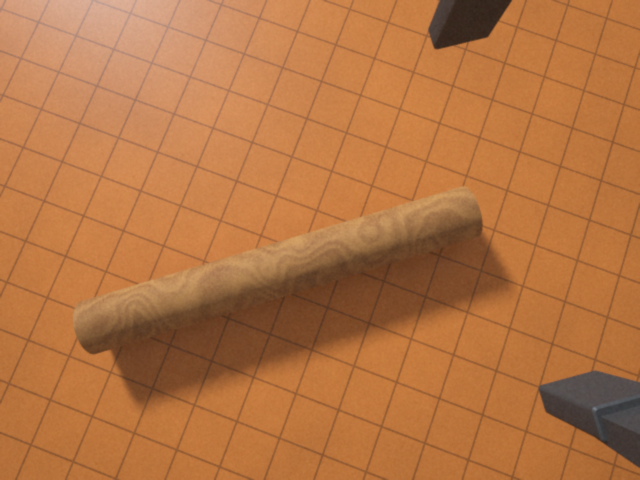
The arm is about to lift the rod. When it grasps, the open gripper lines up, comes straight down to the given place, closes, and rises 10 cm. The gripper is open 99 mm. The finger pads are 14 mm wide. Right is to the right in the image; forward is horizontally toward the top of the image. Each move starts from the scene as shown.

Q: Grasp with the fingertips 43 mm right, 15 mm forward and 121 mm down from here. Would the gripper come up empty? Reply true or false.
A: true

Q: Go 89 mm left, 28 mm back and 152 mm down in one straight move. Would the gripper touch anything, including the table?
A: Yes

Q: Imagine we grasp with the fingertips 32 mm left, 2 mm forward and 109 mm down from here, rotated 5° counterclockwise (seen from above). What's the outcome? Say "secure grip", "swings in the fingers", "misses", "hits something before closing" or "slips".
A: slips

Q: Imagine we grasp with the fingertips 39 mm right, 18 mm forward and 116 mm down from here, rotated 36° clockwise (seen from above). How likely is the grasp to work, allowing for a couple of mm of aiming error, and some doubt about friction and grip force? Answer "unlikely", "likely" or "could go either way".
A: unlikely

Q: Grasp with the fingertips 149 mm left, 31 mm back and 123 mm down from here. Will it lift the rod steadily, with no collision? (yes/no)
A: yes

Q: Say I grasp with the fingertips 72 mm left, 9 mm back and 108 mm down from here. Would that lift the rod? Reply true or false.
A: false

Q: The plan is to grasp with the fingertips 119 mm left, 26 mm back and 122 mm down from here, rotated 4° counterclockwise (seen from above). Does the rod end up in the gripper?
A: Yes

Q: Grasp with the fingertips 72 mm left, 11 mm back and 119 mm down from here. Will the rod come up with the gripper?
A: Yes.

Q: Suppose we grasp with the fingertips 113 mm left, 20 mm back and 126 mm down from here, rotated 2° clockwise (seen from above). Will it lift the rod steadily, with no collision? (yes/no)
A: yes

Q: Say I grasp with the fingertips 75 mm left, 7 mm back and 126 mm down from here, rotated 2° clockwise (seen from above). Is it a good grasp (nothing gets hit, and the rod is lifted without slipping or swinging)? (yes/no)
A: yes

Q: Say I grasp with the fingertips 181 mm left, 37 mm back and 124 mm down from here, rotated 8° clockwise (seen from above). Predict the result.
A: It's held firmly, and lifts cleanly.
